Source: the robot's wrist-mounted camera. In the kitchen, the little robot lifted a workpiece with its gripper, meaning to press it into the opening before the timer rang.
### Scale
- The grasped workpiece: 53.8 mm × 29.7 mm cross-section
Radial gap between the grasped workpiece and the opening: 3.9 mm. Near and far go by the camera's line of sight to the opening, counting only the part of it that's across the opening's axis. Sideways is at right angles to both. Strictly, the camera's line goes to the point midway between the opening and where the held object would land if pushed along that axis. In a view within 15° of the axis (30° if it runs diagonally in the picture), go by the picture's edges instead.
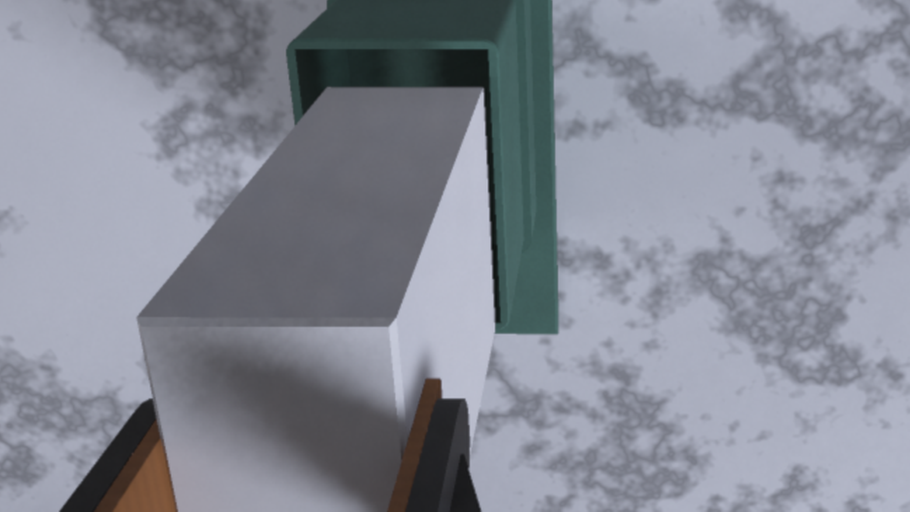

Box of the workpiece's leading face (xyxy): [332, 89, 491, 325]
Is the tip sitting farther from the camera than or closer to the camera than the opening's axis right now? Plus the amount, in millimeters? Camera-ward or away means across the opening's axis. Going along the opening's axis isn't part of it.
0.2 mm farther
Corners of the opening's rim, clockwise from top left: (294, 48), (488, 49), (501, 323), (327, 323)
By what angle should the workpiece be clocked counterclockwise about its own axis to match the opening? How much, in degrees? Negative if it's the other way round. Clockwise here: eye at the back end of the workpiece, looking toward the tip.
0
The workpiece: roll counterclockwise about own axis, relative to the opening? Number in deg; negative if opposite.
0
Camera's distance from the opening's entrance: 20.8 cm
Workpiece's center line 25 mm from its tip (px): (389, 275)
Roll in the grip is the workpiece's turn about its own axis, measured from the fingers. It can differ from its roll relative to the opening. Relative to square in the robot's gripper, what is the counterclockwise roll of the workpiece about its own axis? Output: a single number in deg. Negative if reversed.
0
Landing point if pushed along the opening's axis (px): (420, 201)
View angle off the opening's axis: 27°
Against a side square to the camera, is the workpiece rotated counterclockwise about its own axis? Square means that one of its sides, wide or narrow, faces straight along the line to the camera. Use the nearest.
Yes
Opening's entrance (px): (403, 193)
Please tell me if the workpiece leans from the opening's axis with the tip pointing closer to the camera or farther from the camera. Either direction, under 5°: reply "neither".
neither
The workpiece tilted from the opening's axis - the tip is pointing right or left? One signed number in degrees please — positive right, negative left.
0
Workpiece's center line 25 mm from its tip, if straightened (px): (390, 275)
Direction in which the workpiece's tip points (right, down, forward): [0.00, -0.37, 0.93]
